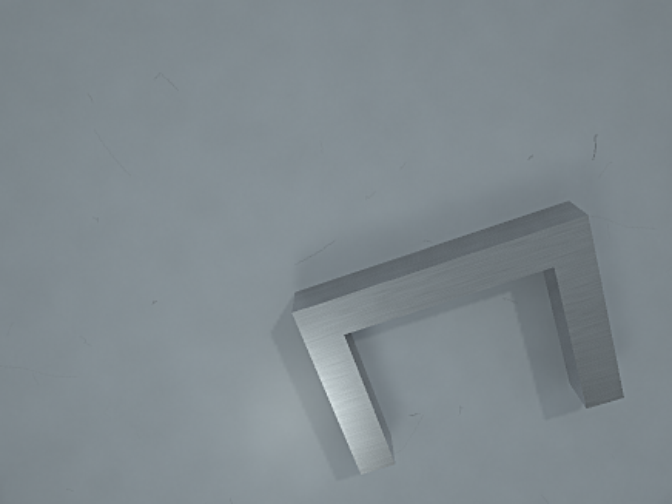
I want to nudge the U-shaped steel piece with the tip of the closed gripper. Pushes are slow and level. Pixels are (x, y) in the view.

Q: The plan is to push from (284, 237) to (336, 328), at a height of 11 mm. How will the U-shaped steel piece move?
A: It slides, and turns counterclockwise by about 15° (seen from above).
